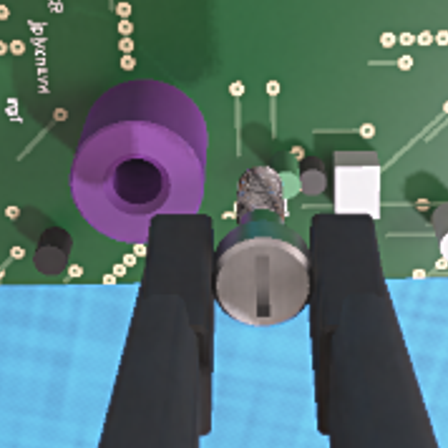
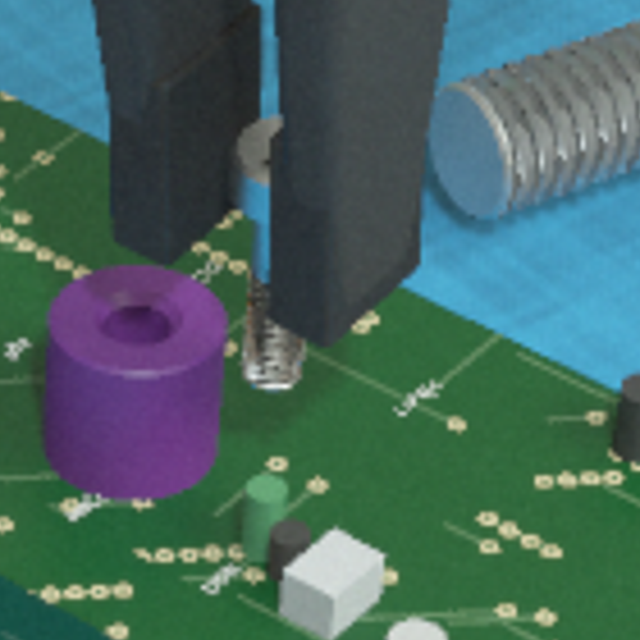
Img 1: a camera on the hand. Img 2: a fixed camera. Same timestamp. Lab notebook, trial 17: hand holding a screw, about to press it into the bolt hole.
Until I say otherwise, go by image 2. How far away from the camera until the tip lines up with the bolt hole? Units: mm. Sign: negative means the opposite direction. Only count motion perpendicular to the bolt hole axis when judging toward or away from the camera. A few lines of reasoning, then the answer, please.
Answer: Image 2: tip at (271, 372), bolt hole at (137, 317)
Image 1: tip at (259, 185), bolt hole at (136, 184)
Let g be the gap along the axis, d the offset away from image 2's camera, and s the offset to the right in image 2
s ≈ 13.4 mm
In image 2 it looks -4.7 mm out along the axis: 0.79 g + 0.62 d - 0.01 s = -4.7
In image 1 it looks -2.9 mm out along the axis: 0.42 g - 0.61 d - 0.67 s = -2.9
Solving: g = 1.3 mm, d = -9.1 mm
Final answer: 9.1
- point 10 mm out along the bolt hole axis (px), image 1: (130, 218)
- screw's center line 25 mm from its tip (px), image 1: (262, 278)
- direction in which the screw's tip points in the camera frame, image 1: [0.00, -0.45, 0.89]
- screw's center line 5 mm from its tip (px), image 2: (274, 332)
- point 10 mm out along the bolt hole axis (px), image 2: (143, 236)
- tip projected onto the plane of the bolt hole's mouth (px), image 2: (270, 383)
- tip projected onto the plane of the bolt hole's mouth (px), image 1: (259, 181)

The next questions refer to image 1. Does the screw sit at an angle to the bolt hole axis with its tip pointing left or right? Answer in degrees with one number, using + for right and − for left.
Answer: 0
